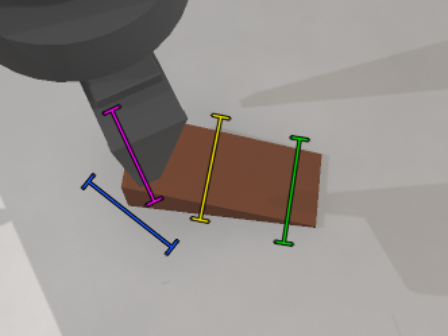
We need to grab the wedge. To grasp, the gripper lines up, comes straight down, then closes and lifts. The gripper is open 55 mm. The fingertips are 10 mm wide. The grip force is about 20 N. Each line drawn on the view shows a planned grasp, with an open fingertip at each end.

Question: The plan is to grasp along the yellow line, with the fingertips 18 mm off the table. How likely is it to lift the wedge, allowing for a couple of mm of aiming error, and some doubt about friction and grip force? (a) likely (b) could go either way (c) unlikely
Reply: a
